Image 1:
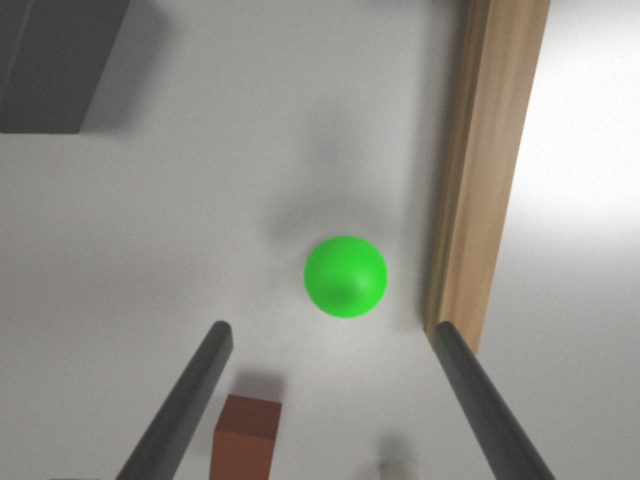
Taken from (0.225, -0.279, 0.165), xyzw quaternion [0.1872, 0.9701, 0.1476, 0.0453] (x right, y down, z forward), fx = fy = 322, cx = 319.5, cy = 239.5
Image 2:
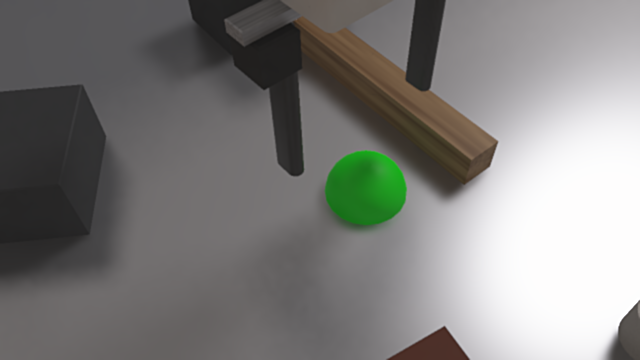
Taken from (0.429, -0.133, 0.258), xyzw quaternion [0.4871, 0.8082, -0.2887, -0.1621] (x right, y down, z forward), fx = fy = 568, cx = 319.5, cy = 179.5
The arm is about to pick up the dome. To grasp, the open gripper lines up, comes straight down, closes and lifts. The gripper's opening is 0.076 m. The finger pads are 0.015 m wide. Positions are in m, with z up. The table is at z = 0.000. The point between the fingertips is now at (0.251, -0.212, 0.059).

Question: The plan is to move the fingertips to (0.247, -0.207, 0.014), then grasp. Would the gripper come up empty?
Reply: Yes.

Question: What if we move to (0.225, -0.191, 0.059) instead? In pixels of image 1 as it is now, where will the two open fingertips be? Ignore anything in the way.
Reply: (317, 358) and (515, 359)

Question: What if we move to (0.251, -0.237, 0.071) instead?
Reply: (188, 294) and (421, 294)

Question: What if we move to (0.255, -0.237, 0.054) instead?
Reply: (197, 277) and (398, 277)

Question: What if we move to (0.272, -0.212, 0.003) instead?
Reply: (229, 288) and (365, 288)

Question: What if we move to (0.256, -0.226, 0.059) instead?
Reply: (205, 310) and (408, 311)

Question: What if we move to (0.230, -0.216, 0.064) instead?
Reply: (276, 317) and (491, 317)

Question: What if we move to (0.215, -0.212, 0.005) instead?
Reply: (324, 254) and (470, 253)

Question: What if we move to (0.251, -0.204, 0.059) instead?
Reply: (243, 353) and (439, 354)
